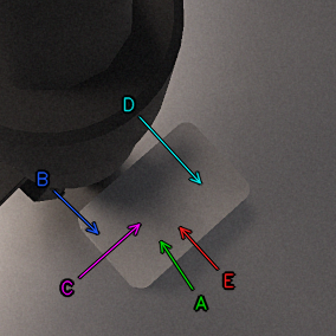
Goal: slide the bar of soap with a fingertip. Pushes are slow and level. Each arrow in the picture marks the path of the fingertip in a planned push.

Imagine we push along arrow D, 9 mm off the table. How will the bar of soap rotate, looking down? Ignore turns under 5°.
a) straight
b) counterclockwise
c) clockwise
c
